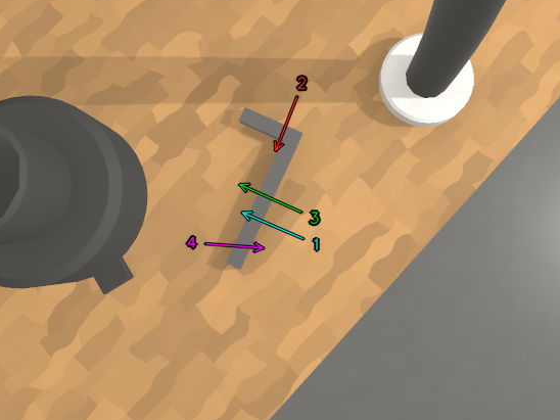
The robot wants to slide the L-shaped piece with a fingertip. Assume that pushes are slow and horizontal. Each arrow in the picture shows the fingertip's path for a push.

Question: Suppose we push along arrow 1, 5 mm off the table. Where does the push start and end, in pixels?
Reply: From (303, 238) to (242, 212)

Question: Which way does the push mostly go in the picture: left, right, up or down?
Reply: left

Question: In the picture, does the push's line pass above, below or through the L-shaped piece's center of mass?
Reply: Below it

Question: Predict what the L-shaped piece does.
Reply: It slides, and turns clockwise by about 20° (seen from above).
